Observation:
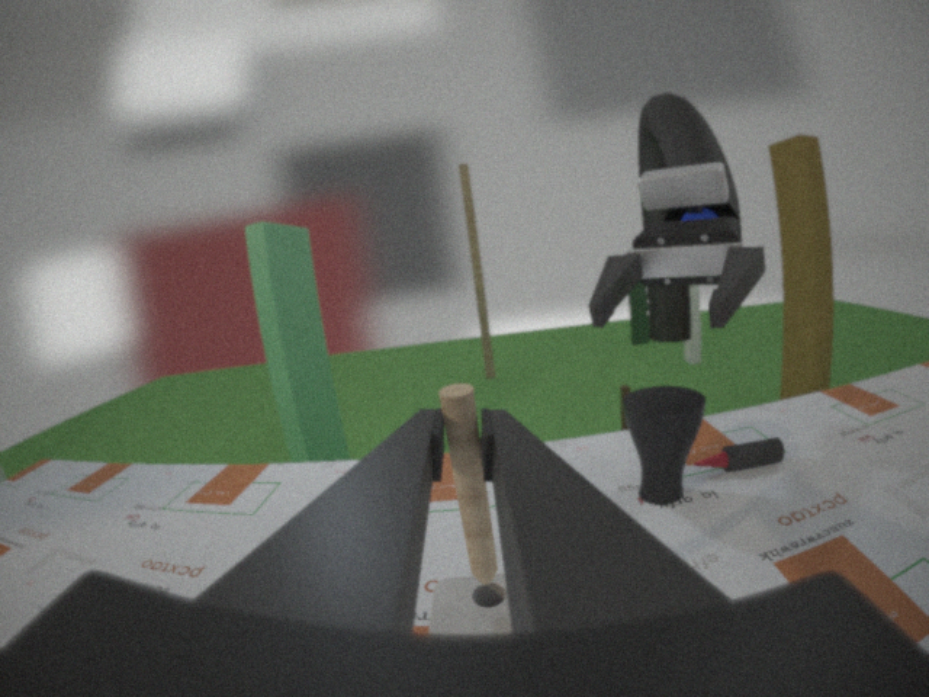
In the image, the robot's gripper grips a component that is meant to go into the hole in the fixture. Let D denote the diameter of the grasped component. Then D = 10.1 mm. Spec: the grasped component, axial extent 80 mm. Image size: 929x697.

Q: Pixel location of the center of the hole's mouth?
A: [489, 594]
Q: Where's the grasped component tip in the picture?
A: [486, 579]
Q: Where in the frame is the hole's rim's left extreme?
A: [473, 597]
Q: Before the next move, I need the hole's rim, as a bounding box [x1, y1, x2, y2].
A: [473, 583, 505, 606]
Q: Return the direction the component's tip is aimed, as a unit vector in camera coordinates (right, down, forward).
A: [0.13, 0.95, 0.28]
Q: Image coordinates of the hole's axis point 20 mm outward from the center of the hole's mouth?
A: [483, 561]
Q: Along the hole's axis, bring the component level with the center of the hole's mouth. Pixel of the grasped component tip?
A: [488, 596]
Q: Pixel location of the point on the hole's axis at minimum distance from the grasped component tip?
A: [486, 577]
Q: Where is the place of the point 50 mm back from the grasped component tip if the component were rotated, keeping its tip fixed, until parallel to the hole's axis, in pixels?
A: [469, 475]
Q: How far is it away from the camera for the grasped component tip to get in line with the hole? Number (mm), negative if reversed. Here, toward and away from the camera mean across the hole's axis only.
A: 1.0
